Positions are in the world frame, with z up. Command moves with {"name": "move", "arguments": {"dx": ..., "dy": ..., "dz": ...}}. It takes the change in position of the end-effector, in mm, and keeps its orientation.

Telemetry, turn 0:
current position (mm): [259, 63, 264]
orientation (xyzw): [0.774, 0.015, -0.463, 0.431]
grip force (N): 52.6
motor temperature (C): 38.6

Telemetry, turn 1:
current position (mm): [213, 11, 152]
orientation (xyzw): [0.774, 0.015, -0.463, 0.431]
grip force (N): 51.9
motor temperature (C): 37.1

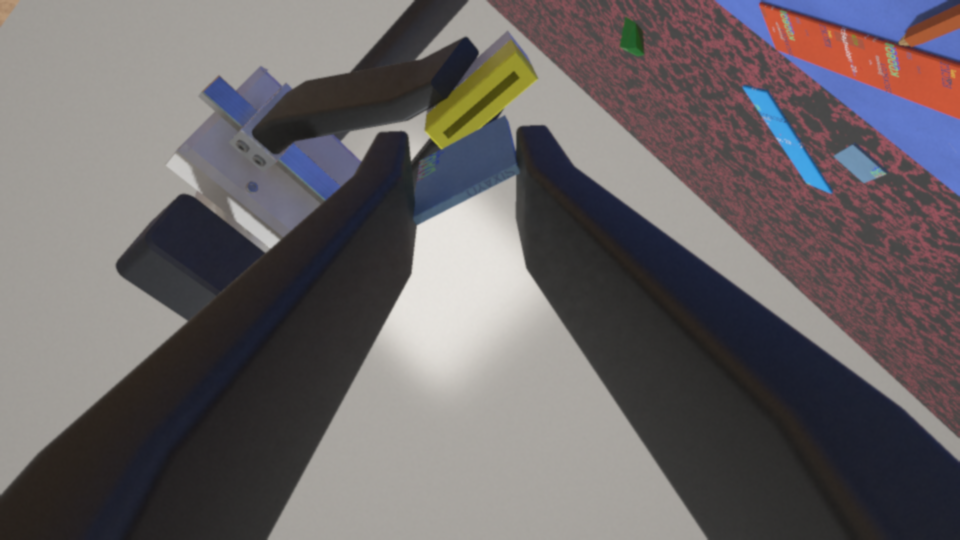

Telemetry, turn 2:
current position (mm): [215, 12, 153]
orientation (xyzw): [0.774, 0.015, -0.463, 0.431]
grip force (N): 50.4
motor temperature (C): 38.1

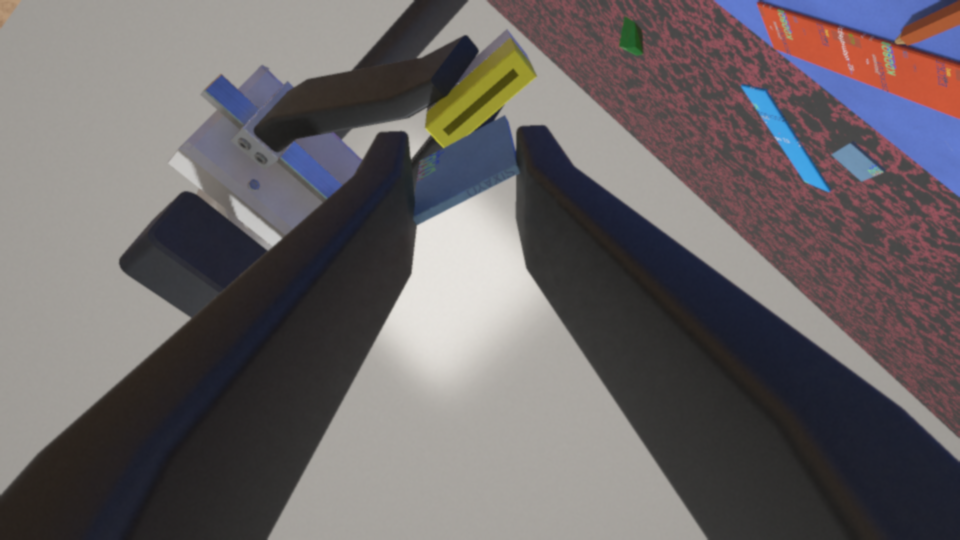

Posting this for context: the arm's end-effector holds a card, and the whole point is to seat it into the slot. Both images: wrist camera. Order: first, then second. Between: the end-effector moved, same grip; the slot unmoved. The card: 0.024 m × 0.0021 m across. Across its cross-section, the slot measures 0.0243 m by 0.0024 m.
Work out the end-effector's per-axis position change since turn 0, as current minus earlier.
[-44, -51, -111]

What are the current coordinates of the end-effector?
[215, 12, 153]
